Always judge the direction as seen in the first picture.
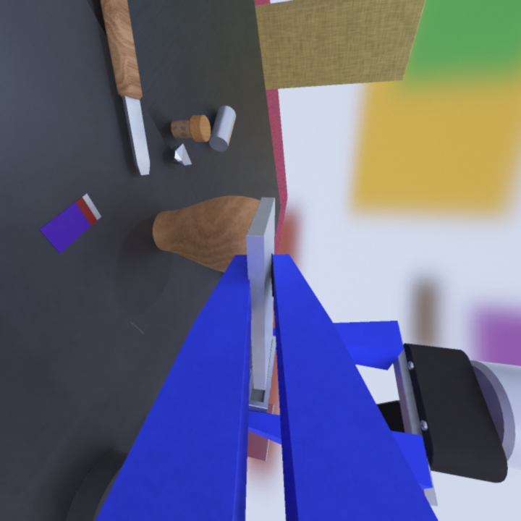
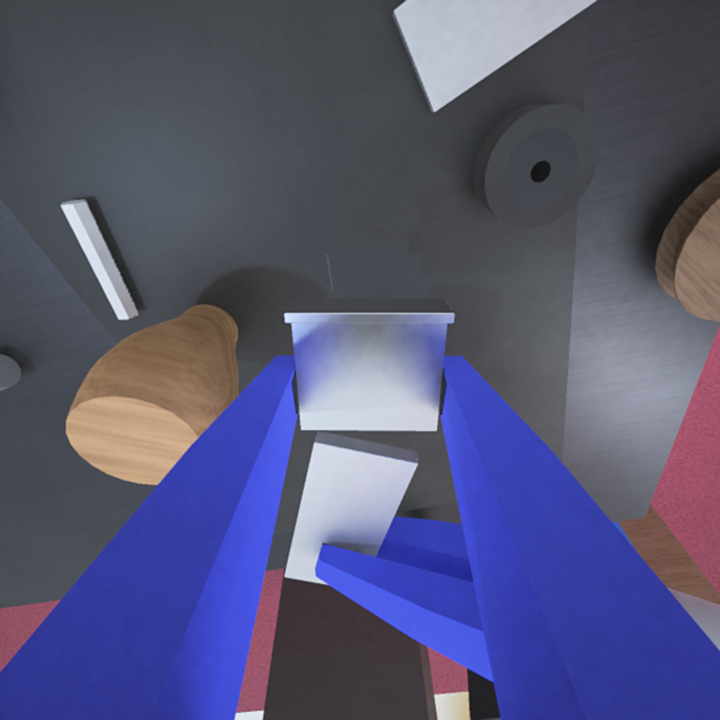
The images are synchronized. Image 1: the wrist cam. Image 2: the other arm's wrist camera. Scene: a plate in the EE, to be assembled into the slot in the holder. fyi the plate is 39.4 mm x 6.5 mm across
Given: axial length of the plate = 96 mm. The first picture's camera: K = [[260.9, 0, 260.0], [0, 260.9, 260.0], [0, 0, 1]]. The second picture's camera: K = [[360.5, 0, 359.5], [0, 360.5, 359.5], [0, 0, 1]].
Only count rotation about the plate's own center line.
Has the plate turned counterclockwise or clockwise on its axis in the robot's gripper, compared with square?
clockwise
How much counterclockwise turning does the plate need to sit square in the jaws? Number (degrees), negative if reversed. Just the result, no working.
8.4
